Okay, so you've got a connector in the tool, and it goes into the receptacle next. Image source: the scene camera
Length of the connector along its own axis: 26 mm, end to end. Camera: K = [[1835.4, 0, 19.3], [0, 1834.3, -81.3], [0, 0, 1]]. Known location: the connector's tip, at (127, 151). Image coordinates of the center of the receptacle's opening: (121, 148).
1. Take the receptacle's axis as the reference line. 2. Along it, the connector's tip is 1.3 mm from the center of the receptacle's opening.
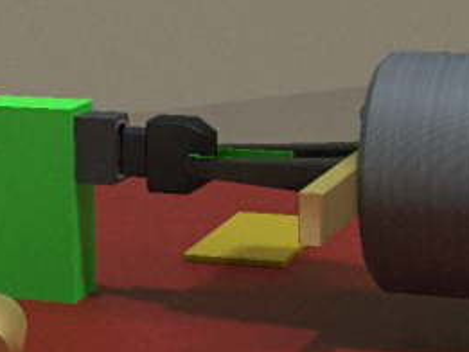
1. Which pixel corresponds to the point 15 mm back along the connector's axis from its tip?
(176, 154)
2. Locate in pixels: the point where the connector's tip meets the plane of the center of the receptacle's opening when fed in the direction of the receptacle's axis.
(122, 151)
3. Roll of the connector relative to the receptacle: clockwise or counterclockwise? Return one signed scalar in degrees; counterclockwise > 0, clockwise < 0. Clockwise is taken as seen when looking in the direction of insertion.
0
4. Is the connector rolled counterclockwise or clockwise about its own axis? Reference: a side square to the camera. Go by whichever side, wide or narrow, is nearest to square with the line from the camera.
counterclockwise
